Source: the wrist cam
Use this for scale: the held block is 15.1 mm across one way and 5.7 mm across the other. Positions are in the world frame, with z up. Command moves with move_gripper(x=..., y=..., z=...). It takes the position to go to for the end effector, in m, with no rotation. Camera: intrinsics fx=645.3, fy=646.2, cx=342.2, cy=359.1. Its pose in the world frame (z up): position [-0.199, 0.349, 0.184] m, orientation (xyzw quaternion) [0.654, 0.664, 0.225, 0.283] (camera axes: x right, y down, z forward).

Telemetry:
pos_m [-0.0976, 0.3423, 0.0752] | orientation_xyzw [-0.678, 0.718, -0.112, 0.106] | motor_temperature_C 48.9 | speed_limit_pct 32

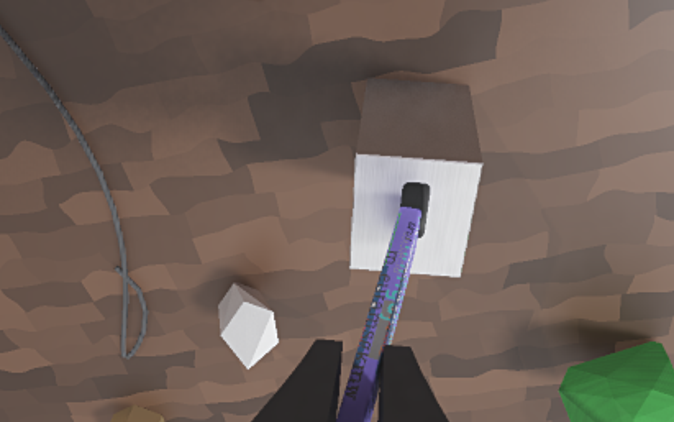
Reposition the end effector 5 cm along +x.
move_gripper(x=-0.0476, y=0.3423, z=0.0752)
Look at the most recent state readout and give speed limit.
32%
